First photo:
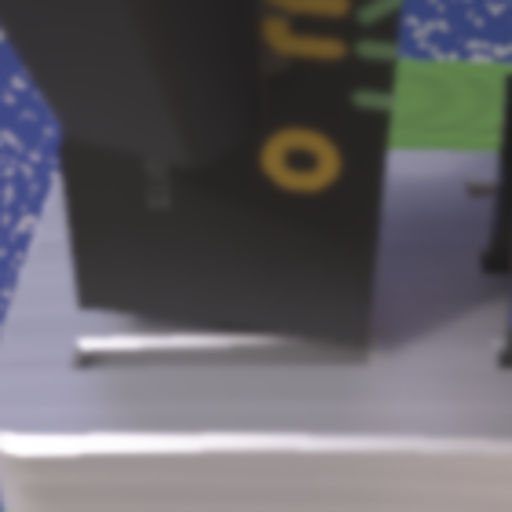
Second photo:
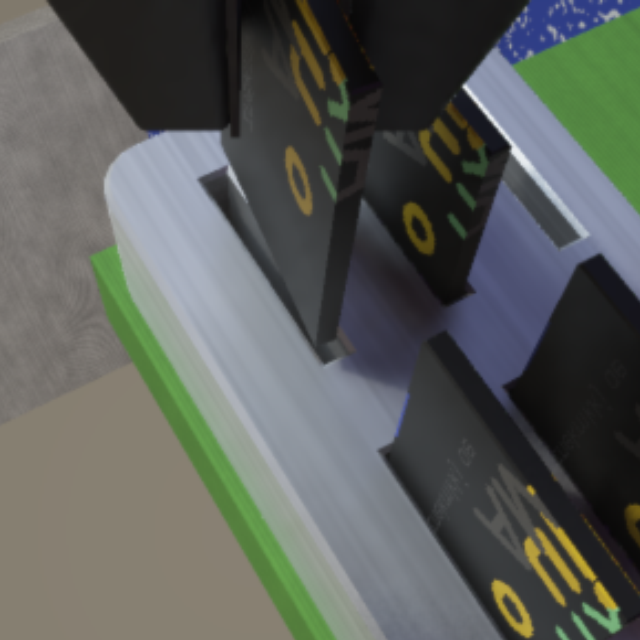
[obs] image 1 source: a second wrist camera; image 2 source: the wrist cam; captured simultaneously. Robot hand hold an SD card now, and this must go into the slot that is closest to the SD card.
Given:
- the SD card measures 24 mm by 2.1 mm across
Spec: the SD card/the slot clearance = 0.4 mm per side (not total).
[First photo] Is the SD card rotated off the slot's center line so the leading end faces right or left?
Left
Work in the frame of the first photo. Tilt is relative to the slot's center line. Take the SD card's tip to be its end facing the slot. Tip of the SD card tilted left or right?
Left
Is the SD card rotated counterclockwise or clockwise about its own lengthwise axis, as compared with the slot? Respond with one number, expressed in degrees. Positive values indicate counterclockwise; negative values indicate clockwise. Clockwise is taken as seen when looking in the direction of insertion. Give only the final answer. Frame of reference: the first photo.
-7
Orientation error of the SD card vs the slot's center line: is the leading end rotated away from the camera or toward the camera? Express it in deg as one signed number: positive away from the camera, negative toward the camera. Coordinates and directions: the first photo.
1
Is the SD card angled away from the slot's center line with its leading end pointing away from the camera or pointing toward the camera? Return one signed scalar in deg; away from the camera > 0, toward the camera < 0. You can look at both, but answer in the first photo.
1
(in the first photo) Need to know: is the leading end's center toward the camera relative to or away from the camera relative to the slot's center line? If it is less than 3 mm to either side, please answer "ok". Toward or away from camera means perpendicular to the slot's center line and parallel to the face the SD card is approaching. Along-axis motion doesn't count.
ok
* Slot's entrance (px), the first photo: (224, 350)
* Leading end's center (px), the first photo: (222, 317)
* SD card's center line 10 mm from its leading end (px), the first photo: (220, 218)
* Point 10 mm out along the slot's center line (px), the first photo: (214, 253)
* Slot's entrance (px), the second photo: (273, 261)
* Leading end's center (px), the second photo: (276, 239)
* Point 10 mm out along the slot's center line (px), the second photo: (273, 192)
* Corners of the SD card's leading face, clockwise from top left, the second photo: (220, 145), (240, 139), (335, 340), (314, 348)
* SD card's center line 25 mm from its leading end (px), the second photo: (285, 31)
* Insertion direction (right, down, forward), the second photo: [0.01, 0.35, 0.94]
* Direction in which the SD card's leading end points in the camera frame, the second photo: [-0.01, 0.28, 0.96]
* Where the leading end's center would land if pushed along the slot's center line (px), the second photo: (276, 261)
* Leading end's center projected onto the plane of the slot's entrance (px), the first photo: (225, 348)
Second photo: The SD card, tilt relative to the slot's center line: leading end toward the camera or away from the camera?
Away
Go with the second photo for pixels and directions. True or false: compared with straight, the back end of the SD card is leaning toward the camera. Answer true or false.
true
